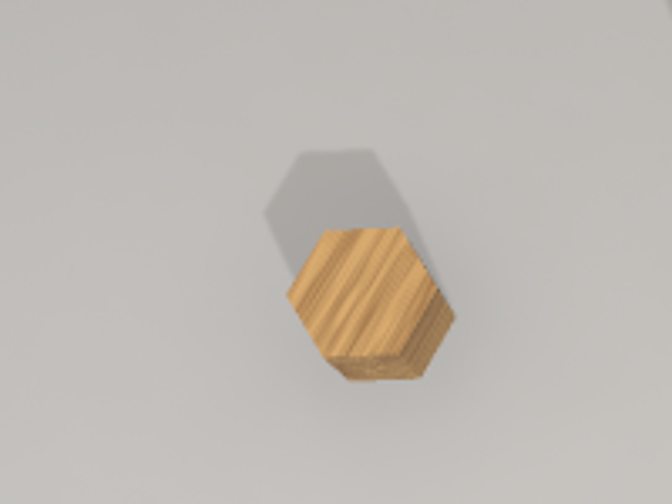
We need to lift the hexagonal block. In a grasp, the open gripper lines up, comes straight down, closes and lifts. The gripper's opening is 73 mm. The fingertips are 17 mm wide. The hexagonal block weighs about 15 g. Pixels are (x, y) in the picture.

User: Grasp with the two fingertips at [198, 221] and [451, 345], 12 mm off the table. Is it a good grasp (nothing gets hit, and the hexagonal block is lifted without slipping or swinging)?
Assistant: Yes.
